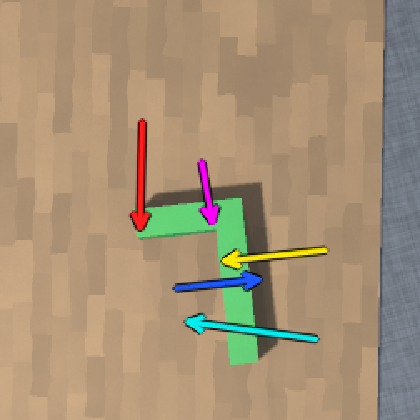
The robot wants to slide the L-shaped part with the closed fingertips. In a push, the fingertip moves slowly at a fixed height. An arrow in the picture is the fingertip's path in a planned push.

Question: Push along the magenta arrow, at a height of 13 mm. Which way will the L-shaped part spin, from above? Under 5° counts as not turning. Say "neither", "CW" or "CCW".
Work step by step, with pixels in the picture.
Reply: The push goes from (201, 162) to (212, 221).
In the picture, it goes mostly down.
The center of mass is at (216, 261).
The push's line passes through the center of mass.
Pushing down, through the center of mass, slides it with almost no turn.
Answer: neither
